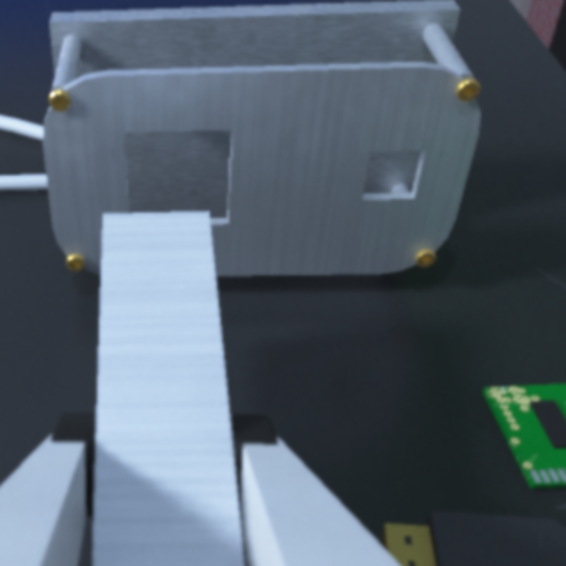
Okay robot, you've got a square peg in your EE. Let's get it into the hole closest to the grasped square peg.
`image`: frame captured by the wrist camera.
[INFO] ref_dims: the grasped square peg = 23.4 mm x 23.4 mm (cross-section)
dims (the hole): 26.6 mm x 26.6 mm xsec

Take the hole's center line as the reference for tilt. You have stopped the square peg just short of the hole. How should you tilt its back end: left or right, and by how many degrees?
Left, 2°
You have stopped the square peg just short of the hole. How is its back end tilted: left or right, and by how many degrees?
Right, 2°
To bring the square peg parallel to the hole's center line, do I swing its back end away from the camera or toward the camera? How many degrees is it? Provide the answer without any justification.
7° toward
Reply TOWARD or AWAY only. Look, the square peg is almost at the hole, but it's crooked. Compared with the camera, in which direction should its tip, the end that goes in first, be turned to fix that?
AWAY
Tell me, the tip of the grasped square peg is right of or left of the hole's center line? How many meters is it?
0.0053 m left
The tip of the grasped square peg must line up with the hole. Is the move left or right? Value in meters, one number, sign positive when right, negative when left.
+0.0053
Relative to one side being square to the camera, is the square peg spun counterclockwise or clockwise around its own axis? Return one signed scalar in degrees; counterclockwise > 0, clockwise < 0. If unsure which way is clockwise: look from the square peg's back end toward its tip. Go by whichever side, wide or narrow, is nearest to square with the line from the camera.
-1
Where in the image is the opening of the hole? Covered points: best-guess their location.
(178, 179)
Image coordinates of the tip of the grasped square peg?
(155, 253)
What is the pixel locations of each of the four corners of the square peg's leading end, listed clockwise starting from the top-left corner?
(102, 214), (209, 211), (204, 289), (107, 291)
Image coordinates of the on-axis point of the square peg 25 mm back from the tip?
(158, 331)
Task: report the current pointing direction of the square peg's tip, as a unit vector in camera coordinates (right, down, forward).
[0.01, -0.77, 0.64]
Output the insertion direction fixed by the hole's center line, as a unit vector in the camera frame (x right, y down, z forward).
[0.05, -0.69, 0.72]
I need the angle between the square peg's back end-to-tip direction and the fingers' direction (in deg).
33
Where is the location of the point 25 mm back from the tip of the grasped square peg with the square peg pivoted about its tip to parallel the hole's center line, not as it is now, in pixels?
(154, 321)
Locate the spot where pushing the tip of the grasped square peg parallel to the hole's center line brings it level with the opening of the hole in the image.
(157, 183)
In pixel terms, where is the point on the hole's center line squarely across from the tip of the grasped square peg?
(178, 250)
